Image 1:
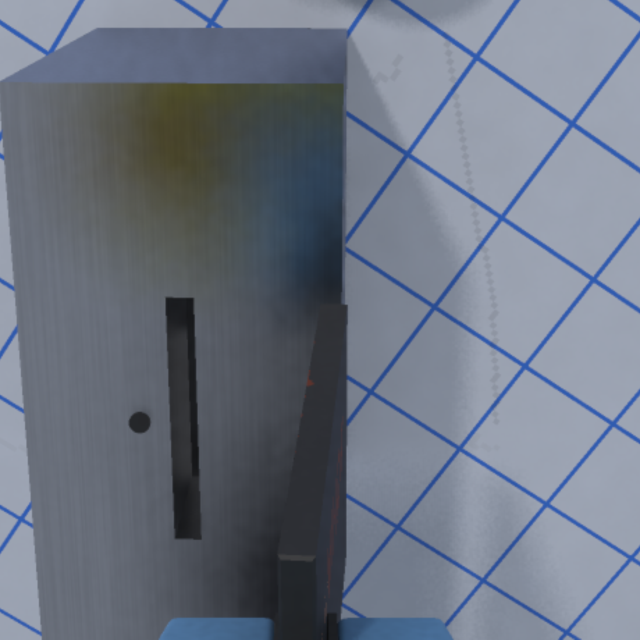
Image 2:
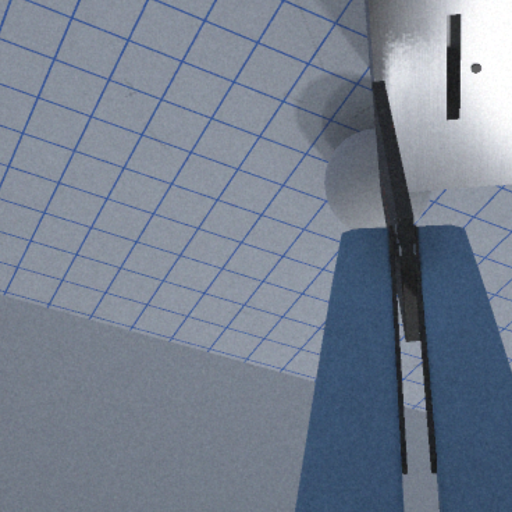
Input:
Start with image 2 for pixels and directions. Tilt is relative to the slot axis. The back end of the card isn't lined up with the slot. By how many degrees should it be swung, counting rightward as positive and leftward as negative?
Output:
-3°

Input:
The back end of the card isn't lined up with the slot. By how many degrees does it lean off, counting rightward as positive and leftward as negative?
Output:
+3°

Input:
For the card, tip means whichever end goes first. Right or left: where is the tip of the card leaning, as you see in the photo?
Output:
left

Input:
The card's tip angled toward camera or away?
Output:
away

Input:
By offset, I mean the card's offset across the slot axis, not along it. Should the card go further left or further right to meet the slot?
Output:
right

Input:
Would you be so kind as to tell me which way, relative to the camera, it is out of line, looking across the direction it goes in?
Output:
Away from the camera

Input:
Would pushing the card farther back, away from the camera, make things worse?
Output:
Yes

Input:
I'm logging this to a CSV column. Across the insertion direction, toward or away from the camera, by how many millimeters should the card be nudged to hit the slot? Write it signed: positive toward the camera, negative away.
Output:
2.9
